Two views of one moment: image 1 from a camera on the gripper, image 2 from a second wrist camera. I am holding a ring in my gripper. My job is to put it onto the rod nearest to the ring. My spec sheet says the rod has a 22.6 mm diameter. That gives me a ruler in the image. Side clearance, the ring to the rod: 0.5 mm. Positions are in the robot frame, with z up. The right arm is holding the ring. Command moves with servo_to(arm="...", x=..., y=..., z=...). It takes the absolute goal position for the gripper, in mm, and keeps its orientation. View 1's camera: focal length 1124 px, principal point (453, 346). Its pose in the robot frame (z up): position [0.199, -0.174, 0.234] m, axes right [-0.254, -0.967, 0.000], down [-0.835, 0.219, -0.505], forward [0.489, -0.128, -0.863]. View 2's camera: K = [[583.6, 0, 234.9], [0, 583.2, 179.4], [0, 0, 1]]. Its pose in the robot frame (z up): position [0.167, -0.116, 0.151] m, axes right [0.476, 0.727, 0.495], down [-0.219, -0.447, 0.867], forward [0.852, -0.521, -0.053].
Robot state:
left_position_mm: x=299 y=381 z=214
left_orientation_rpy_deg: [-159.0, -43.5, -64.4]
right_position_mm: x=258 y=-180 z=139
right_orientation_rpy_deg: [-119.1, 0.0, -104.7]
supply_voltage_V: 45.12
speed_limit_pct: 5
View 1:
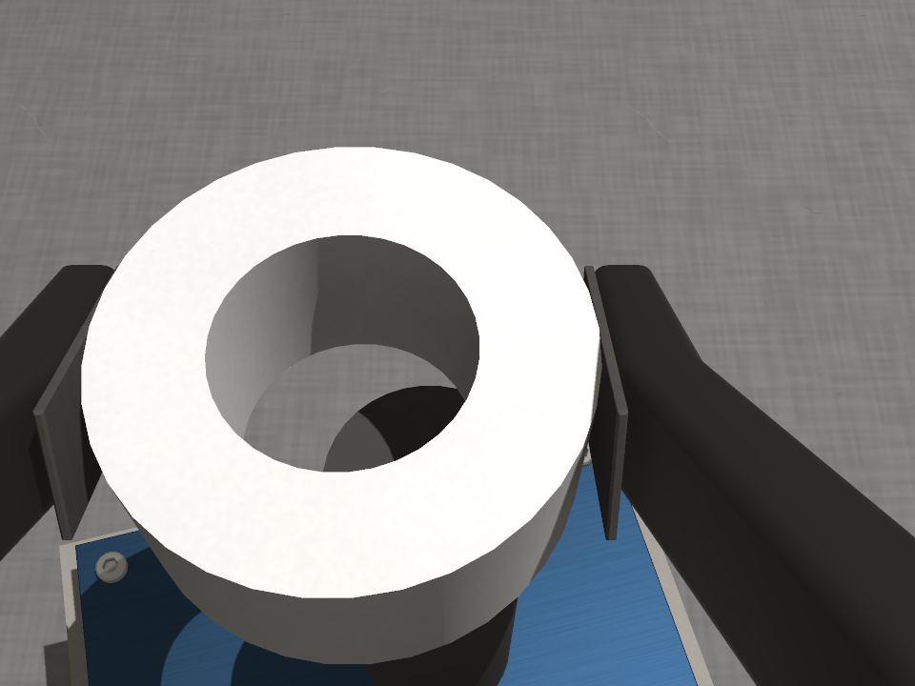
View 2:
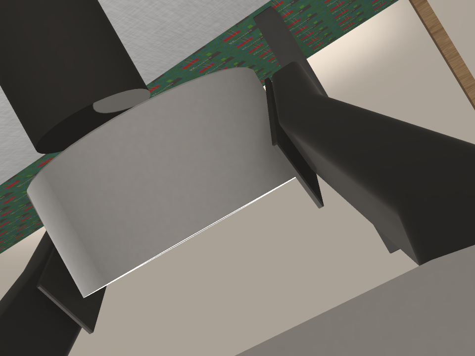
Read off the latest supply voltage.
45.12 V
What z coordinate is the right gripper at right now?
139
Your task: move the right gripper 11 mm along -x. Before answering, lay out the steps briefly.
Now at x=258 y=-180 z=139
Move by x=-11 y=0 z=0
x: 258 - 11 = 247
y: -180 + 0 = -180
z: 139 + 0 = 139
So: servo_to(arm="right", x=247, y=-180, z=139)
